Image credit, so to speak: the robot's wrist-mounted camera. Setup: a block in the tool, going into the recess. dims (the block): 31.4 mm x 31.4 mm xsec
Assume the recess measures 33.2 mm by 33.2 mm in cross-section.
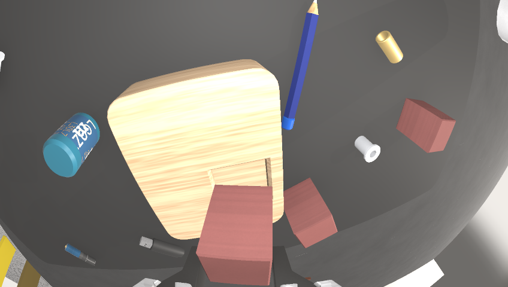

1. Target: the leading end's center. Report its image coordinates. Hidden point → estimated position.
(244, 203)

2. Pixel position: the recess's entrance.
(243, 186)

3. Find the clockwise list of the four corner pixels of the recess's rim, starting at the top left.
(210, 172), (267, 160), (270, 198), (222, 208)

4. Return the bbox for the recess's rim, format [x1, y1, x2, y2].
[210, 160, 270, 208]

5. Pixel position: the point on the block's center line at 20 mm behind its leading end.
(241, 231)

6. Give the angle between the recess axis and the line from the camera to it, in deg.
44

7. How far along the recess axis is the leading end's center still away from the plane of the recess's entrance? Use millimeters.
11.4 mm

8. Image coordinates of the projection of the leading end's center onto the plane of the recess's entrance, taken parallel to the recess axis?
(241, 190)

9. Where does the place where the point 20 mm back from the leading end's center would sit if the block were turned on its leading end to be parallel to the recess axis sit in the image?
(250, 230)

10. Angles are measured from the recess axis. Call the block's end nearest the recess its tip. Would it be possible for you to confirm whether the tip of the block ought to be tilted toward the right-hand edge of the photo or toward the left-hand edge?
It ought to be tilted toward the left-hand edge.

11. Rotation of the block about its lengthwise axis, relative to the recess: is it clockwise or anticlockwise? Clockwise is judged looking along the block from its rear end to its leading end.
clockwise

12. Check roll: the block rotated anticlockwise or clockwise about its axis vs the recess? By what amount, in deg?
5° clockwise

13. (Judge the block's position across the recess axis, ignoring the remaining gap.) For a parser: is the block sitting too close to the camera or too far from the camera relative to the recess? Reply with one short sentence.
It is too far from the camera.

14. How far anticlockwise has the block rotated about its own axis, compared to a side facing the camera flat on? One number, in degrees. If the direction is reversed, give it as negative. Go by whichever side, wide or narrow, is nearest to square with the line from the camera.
7
